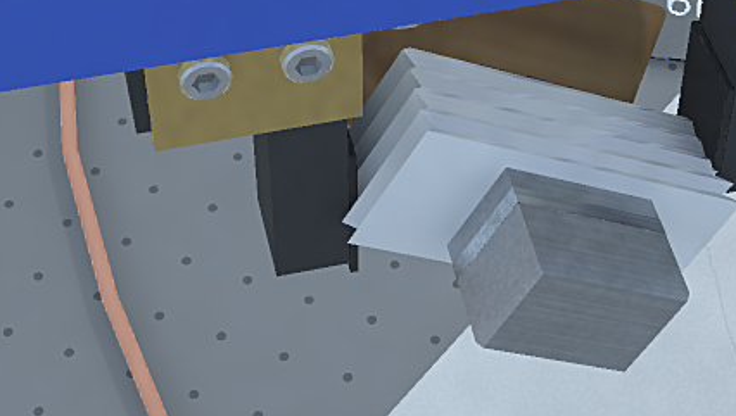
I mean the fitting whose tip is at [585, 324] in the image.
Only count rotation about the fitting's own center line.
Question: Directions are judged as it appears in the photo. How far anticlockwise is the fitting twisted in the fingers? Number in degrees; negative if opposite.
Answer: -29
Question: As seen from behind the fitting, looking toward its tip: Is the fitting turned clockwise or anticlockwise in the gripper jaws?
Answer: Anticlockwise
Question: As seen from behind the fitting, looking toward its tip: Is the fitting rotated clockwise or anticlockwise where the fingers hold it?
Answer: Anticlockwise
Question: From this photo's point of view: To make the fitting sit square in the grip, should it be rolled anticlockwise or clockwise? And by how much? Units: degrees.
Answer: Anticlockwise, 29 degrees
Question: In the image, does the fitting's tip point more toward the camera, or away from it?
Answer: Toward
